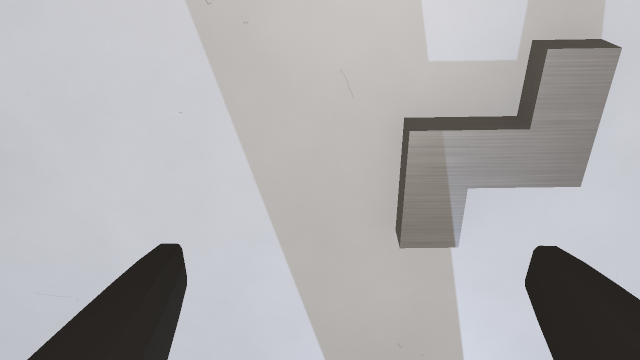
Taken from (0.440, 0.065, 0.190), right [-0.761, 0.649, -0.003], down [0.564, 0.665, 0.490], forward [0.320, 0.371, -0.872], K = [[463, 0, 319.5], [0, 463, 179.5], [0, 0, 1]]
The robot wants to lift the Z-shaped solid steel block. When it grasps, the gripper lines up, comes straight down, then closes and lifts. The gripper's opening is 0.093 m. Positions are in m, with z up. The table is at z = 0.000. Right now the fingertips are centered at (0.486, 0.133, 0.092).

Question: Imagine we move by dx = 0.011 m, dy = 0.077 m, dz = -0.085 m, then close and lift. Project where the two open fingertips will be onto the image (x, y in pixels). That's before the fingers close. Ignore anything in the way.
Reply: (330, 256) and (516, 257)

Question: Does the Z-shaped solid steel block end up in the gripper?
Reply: No

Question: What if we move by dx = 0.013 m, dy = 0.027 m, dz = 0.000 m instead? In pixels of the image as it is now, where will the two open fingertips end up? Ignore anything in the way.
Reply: (223, 337) and (532, 339)

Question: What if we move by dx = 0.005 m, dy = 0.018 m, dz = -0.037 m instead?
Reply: (240, 233) and (500, 234)

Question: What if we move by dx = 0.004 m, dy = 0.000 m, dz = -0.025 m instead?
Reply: (196, 218) and (486, 220)

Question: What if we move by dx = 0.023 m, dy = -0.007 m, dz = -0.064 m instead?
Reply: (174, 177) and (406, 178)

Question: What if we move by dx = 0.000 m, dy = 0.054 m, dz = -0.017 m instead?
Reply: (316, 326) and (586, 327)

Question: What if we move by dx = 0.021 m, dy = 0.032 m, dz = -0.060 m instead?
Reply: (244, 242) and (464, 243)
